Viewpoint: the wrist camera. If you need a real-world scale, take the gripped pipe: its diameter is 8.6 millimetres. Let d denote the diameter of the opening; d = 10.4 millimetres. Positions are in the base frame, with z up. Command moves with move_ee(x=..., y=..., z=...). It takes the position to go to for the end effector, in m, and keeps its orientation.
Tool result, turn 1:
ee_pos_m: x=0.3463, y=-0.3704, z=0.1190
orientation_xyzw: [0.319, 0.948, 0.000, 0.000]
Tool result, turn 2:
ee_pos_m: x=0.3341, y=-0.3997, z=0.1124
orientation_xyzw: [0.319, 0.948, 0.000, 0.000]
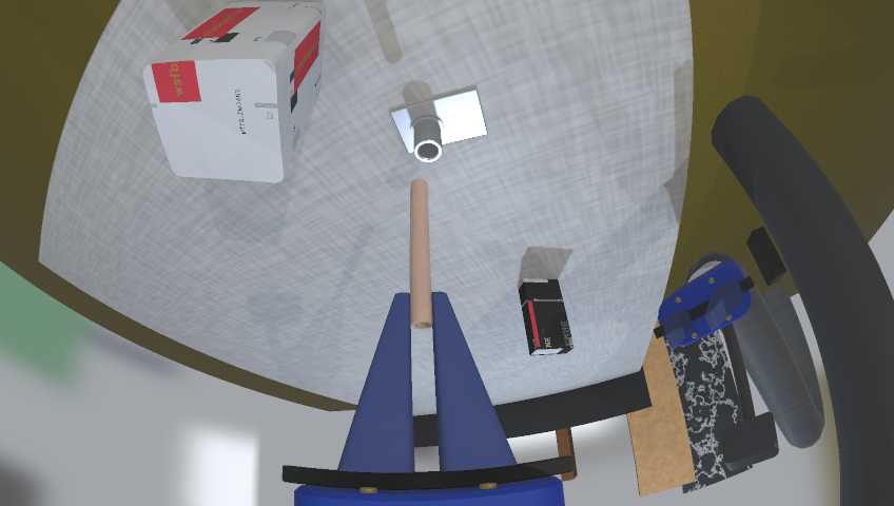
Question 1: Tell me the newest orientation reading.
[0.319, 0.948, 0.000, 0.000]
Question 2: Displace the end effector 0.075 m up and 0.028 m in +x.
move_ee(x=0.3621, y=-0.3997, z=0.1874)
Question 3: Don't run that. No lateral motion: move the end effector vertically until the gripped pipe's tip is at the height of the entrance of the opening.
move_ee(x=0.3341, y=-0.3997, z=0.0876)
